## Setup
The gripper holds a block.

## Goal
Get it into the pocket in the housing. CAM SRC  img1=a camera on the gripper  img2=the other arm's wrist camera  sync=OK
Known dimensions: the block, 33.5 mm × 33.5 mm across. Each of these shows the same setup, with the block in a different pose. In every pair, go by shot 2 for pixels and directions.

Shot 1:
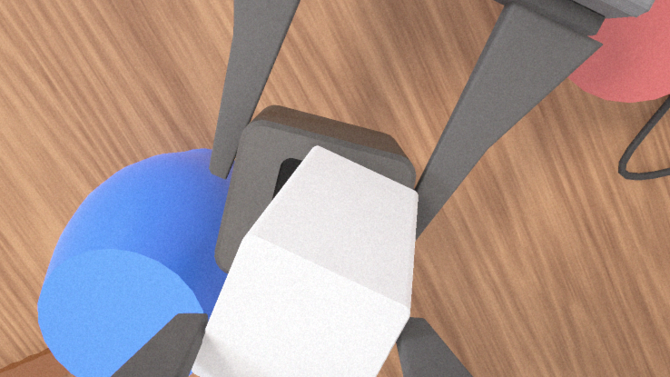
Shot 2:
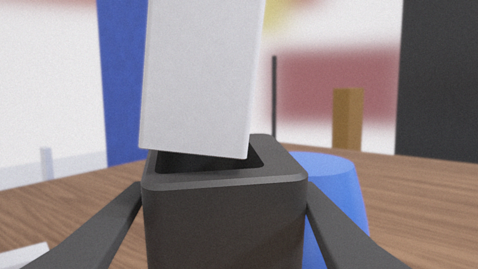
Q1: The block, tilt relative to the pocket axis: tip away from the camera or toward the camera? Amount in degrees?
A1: Toward, 7°
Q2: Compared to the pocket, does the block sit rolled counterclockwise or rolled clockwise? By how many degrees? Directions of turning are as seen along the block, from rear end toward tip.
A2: Clockwise, 9°
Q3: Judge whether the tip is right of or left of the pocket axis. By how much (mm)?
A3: Left, 3.3 mm
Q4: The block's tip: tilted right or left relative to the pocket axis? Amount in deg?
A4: Left, 7°
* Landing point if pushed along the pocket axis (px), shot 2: [198, 158]
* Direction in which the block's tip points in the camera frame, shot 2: [-0.11, 0.98, 0.15]

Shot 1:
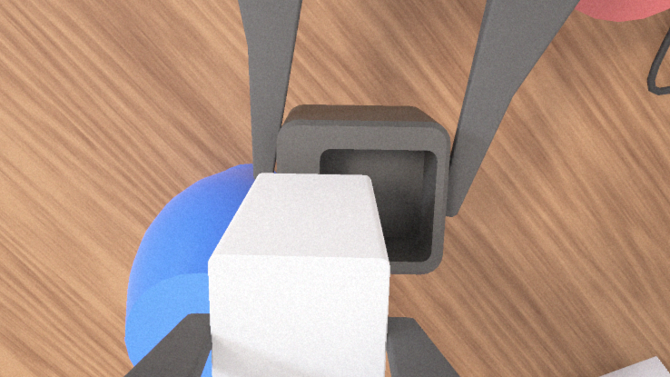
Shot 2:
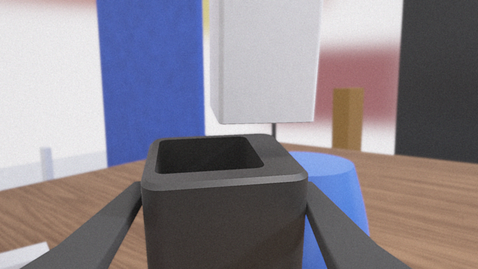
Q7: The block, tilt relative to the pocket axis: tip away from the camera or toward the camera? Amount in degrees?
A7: Toward, 1°
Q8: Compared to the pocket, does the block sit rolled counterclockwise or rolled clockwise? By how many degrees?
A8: 0°
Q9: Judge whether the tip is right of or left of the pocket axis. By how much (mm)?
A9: Right, 19.0 mm
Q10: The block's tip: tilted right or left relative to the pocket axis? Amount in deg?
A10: Left, 1°
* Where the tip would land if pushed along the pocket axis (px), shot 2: [256, 146]
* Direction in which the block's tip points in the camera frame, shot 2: [-0.02, 0.96, 0.27]
